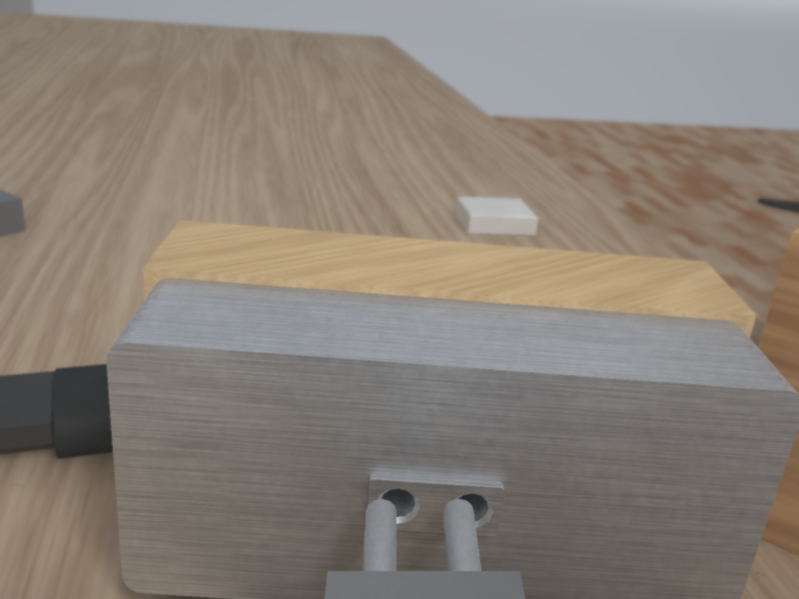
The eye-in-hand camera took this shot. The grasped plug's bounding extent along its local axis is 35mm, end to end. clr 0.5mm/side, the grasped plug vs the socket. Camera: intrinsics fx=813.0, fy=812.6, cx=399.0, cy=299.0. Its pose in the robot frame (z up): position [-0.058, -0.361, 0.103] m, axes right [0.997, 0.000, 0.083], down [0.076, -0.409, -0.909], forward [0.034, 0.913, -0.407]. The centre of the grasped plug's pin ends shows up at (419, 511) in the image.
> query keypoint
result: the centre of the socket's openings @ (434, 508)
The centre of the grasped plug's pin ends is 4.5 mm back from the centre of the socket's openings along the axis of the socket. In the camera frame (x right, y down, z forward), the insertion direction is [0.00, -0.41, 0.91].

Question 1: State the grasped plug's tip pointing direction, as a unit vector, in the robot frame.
[0.00, 1.00, 0.00]
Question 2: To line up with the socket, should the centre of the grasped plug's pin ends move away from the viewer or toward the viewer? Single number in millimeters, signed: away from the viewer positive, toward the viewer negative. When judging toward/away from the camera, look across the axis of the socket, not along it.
3.1
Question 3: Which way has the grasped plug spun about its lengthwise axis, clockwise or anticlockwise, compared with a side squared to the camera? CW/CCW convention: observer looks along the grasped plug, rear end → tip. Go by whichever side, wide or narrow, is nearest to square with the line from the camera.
clockwise
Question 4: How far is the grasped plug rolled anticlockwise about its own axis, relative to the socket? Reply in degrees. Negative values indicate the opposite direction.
4.7
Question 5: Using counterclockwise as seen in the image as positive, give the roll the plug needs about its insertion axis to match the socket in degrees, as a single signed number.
-4.7
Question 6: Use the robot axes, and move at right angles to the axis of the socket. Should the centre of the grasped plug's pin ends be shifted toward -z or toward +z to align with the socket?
-z
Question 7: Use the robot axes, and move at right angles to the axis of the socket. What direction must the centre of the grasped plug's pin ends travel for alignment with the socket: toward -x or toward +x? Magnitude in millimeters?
+x, 2.7 mm
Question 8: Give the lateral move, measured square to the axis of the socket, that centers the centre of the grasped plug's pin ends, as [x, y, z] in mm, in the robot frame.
[2.7, 0.0, -2.7]
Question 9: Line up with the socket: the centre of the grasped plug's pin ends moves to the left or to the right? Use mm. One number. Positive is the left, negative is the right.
-2.3
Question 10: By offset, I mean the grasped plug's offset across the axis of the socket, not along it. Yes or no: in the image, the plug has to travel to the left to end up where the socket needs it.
No
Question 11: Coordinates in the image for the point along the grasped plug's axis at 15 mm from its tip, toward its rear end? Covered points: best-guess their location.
(422, 581)
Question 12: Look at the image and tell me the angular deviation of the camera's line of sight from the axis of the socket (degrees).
38.6°
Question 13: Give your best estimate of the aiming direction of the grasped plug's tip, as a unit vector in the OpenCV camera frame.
[0.00, -0.41, 0.91]
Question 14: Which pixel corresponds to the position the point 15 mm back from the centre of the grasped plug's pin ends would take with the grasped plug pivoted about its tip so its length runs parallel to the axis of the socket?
(422, 581)
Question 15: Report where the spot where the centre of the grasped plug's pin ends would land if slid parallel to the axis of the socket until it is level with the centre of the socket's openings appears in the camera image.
(419, 493)
